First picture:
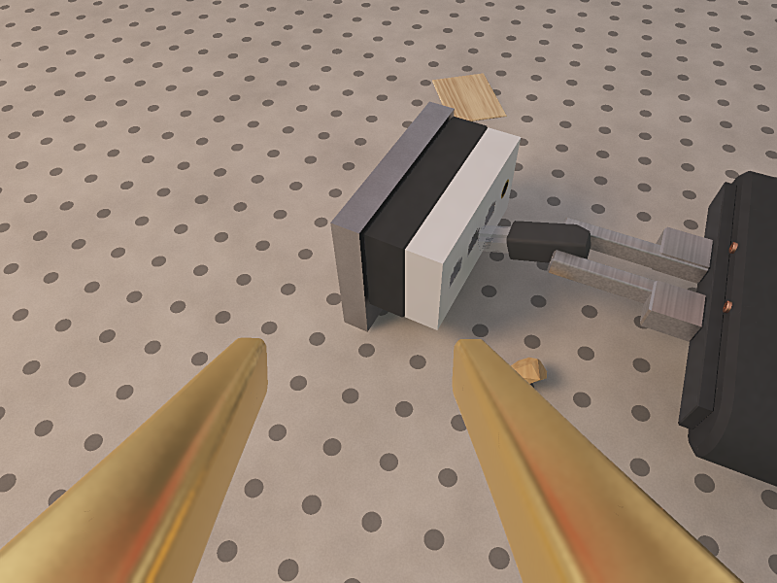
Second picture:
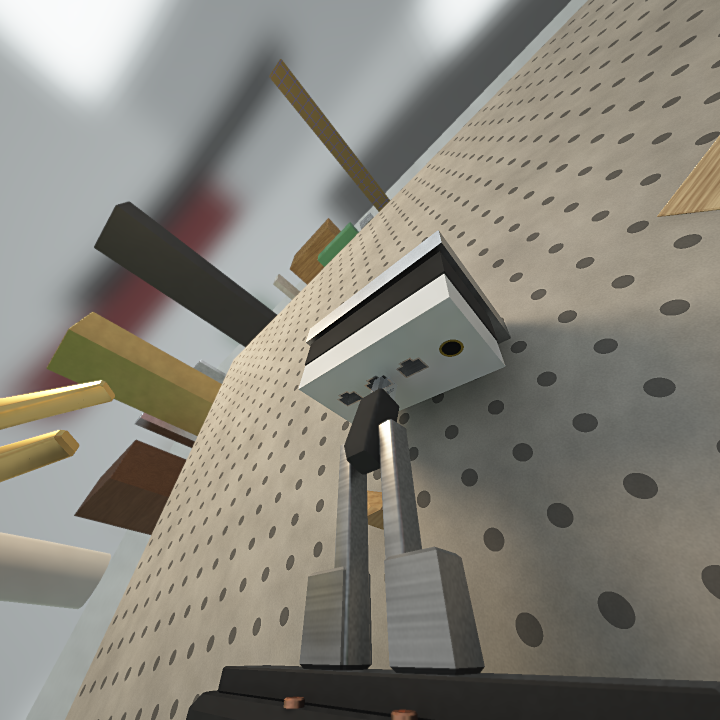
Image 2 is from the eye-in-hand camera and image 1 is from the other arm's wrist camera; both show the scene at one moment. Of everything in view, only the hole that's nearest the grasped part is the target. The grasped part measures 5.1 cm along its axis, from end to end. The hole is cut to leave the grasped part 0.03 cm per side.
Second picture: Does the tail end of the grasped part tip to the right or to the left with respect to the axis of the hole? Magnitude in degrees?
8° left
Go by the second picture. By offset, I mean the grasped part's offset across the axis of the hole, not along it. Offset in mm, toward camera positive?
3.0 mm
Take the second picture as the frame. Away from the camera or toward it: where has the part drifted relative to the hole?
Toward it
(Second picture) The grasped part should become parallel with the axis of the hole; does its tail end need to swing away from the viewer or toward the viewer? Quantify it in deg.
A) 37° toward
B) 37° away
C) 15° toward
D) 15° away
D
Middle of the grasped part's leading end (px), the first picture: (482, 237)
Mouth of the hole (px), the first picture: (473, 242)
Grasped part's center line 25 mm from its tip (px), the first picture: (532, 241)
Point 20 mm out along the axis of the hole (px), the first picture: (511, 255)
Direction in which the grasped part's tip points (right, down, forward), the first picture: [-0.88, -0.11, 0.47]
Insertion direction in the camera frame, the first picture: [-0.88, -0.36, 0.30]
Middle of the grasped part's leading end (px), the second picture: (384, 385)
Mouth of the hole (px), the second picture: (379, 384)
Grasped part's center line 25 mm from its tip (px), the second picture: (376, 417)
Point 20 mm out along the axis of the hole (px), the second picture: (377, 416)
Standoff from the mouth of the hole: 2.8 mm
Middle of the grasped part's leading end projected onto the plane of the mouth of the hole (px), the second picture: (384, 381)
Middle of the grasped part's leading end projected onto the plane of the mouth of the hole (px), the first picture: (476, 236)
